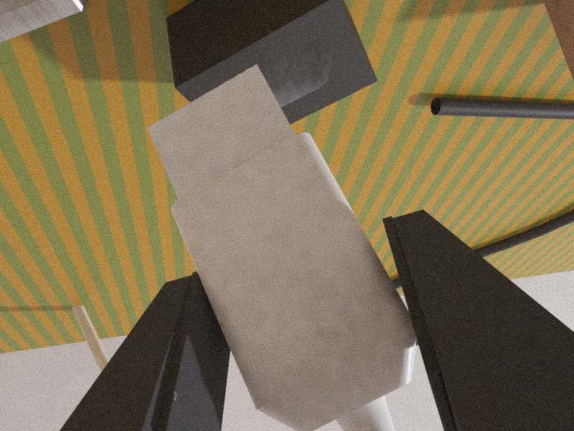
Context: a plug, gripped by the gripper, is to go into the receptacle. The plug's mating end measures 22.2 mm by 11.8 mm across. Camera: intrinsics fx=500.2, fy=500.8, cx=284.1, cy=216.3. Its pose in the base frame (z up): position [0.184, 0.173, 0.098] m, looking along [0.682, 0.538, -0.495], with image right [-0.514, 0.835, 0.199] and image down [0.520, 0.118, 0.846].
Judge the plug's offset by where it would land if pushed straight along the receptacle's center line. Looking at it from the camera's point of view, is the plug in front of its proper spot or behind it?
front
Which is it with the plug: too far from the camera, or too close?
Too close to the camera, 9 mm.
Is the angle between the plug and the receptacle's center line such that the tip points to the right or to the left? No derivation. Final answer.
left
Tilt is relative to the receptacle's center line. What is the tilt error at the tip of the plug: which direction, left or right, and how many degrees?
Left, 13°
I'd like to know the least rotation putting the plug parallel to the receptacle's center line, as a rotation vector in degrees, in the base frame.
[17, -1, 0]
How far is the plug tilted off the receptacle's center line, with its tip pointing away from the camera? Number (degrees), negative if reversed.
-11
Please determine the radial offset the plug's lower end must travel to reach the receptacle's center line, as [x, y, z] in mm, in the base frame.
[-1.7, 16.5, 0.0]
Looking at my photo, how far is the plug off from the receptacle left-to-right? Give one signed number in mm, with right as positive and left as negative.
-14 mm
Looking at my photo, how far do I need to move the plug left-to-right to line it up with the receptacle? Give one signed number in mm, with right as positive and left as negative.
+14 mm
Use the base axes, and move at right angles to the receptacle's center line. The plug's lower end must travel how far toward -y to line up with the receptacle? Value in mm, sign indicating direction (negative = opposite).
-17
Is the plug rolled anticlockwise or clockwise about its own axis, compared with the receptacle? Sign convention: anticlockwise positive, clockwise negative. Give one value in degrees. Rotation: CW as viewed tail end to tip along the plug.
-9
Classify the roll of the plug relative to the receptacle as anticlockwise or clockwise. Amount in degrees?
clockwise, 9°
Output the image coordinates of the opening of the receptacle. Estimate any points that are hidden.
x=281, y=84
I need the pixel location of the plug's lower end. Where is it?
x=213, y=109
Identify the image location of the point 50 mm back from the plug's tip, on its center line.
x=338, y=364
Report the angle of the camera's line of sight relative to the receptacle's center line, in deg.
46°
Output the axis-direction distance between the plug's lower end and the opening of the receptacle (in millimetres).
11 mm
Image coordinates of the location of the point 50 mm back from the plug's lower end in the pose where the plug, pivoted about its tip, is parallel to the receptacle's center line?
x=260, y=383
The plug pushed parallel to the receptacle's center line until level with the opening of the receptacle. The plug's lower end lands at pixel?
x=205, y=68
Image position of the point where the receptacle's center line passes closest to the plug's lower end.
x=291, y=123
